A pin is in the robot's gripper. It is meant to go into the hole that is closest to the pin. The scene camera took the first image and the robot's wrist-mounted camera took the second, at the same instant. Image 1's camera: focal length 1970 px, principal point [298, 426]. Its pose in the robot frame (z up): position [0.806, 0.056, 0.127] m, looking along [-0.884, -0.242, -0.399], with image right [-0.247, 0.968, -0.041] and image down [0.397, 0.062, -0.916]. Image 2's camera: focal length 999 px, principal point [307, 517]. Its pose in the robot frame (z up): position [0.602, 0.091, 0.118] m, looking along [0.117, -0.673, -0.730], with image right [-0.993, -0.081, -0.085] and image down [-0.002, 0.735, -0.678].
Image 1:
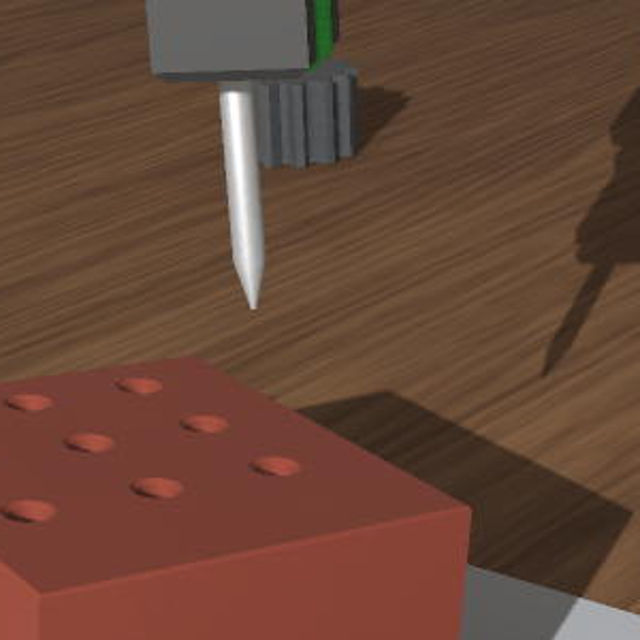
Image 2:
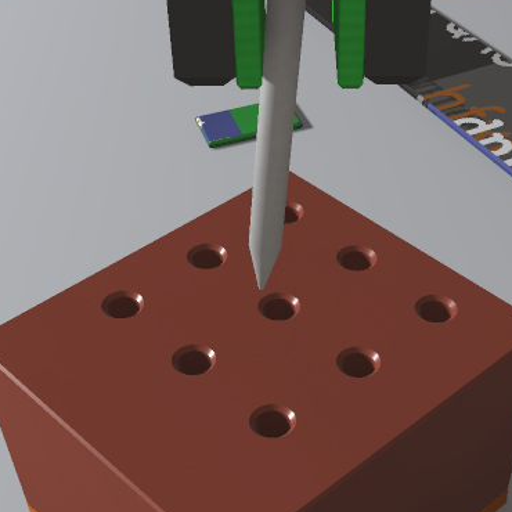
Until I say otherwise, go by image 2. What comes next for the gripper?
Swing the pin's back end 7° to the left and 9° nearer to the camera, pivoting on its tip. Move the pin 0.6 mm to the right and 3.2 mm nearer to the camera. Then push it straight in.
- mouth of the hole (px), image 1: [274, 466]
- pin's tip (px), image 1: [253, 309]
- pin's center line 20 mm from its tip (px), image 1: [238, 116]
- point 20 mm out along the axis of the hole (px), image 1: [285, 287]
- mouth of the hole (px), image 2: [272, 420]
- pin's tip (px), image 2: [261, 288]
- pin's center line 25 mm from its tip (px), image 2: [282, 47]
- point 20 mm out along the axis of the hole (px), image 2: [267, 289]
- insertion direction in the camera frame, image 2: [0.00, 0.61, 0.79]
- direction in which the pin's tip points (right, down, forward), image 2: [-0.11, 0.73, 0.68]
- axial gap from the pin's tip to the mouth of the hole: 17.5 mm
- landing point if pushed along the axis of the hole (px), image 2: [266, 402]
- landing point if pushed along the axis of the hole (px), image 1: [245, 465]
